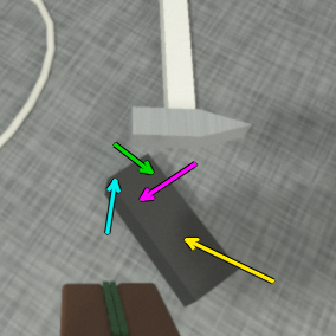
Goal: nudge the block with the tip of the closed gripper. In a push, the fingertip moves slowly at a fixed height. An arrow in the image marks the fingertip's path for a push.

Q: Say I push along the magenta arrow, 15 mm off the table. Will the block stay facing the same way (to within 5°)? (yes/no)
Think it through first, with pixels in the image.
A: The push goes from (194, 164) to (142, 198).
In the image, it goes mostly left.
The center of mass is at (166, 228).
The push's line passes above the center of mass.
Pushing left, above the center of mass, turns it counterclockwise.
Answer: no
